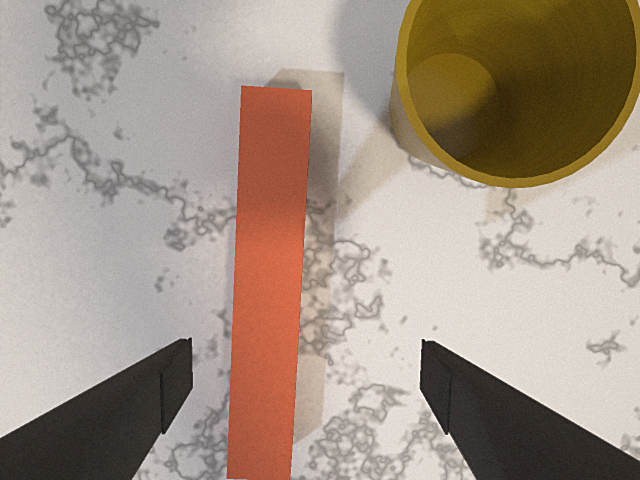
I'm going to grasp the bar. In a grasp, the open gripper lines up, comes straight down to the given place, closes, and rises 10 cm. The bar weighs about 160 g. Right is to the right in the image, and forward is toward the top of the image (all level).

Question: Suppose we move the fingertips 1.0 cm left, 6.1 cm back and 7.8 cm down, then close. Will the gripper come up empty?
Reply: No

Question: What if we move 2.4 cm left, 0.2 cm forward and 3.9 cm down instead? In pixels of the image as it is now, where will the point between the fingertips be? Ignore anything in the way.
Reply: [249, 319]

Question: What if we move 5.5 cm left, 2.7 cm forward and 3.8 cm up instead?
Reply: [56, 318]

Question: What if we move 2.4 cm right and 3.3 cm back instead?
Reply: [380, 456]

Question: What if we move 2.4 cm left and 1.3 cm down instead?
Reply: [239, 348]

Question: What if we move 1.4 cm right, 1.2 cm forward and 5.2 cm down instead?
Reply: [339, 290]

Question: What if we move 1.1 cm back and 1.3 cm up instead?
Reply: [307, 415]

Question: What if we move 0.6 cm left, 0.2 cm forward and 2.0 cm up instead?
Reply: [284, 384]
